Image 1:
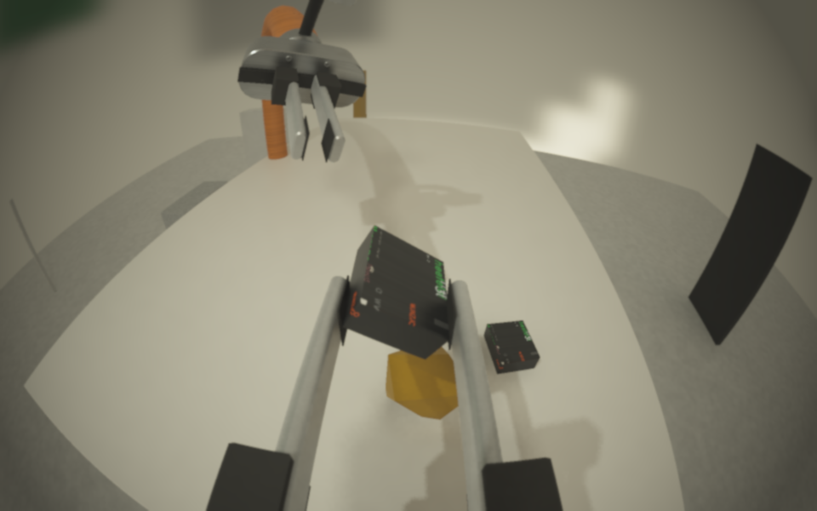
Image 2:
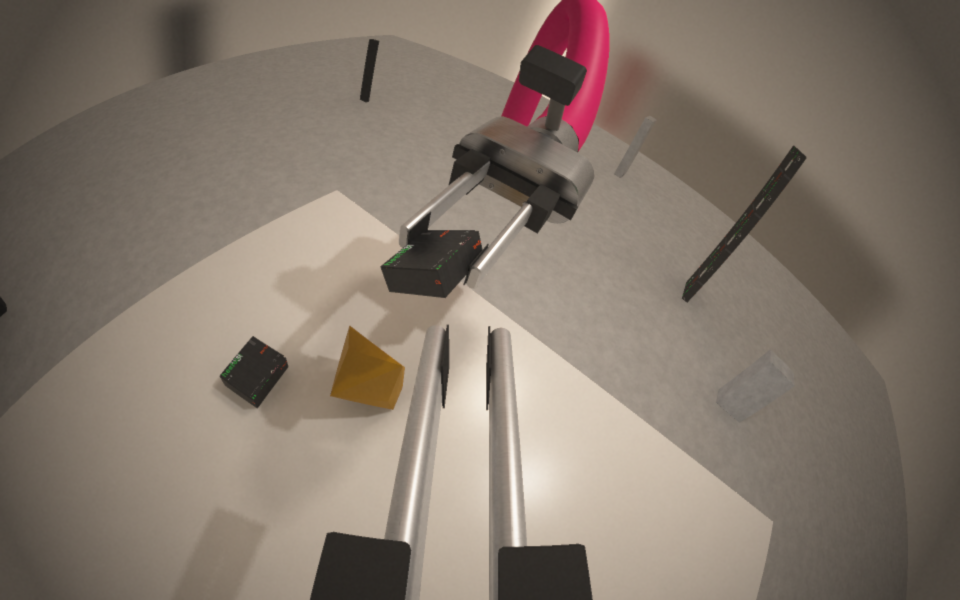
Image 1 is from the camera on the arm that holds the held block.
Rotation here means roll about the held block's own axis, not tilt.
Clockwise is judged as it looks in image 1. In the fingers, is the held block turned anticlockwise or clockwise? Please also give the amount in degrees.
Clockwise, 31°
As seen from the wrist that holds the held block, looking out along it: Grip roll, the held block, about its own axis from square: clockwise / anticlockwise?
Clockwise
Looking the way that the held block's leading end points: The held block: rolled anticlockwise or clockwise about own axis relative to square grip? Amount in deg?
Clockwise, 31°
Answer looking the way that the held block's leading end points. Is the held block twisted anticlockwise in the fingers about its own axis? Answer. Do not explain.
No
